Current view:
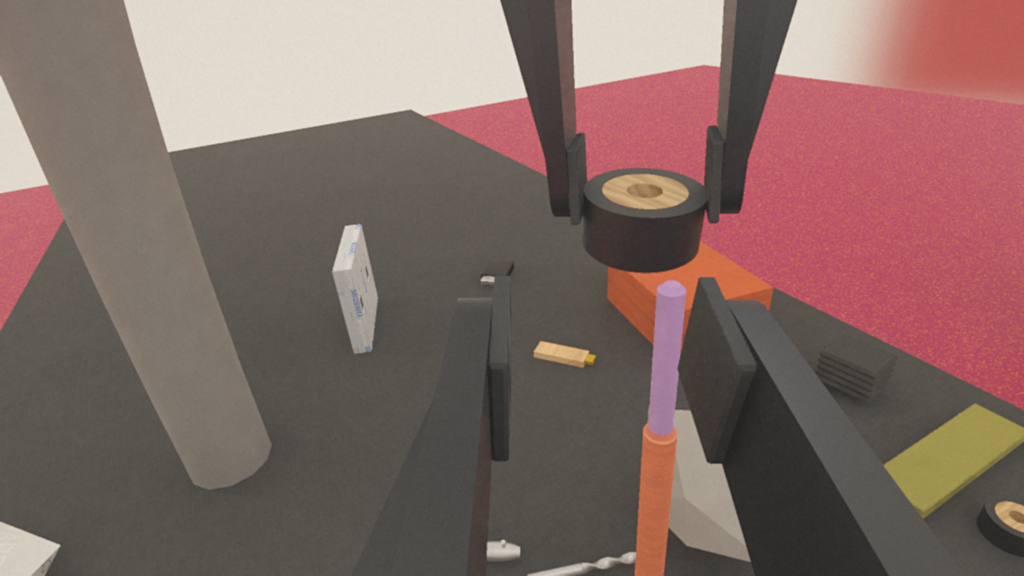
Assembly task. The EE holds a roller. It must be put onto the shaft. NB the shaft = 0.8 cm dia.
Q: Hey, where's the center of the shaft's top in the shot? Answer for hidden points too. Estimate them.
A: (672, 283)
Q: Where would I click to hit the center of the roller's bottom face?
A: (639, 244)
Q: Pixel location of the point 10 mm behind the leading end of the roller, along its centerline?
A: (643, 207)
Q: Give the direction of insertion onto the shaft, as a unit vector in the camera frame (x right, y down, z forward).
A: [0.07, 0.87, 0.50]
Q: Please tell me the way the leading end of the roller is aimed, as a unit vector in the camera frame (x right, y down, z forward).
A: [0.04, 0.83, 0.56]
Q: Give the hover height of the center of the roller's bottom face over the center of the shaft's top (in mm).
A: 20 mm
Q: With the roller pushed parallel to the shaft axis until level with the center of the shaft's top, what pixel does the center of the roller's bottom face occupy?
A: (636, 312)
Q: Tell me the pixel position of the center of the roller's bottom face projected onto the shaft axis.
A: (677, 219)
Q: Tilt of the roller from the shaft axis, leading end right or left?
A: left
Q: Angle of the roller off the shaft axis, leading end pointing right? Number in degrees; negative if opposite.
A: -3
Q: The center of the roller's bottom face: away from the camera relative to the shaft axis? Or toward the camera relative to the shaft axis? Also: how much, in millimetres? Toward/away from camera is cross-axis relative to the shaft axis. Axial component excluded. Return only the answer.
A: toward, 16 mm
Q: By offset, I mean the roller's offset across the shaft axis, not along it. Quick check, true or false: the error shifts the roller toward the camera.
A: True
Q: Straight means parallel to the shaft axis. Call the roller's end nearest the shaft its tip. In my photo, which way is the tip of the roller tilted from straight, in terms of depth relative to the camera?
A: Away from the camera
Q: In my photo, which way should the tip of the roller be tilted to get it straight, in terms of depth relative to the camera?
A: Toward the camera
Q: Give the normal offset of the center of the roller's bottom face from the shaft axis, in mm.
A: 19 mm
